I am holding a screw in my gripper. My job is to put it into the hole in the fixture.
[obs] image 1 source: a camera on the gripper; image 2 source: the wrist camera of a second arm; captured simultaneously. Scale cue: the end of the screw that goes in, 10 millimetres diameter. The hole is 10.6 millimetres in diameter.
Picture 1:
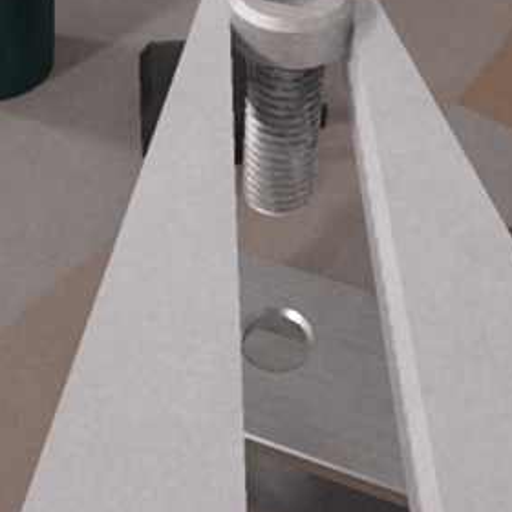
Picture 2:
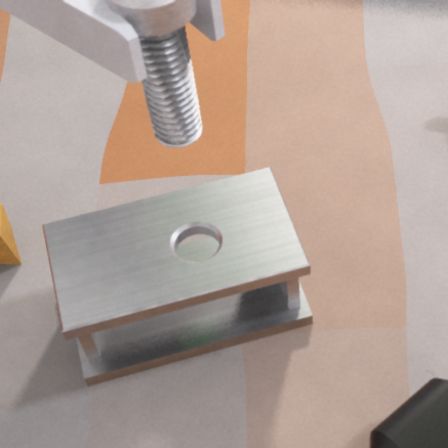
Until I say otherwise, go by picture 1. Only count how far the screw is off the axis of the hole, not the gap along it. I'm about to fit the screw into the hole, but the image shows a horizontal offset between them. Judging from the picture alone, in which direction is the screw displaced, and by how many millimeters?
Left, 1.2 mm.
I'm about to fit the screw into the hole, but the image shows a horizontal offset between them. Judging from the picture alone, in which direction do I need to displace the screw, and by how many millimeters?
Right, 1.2 mm.
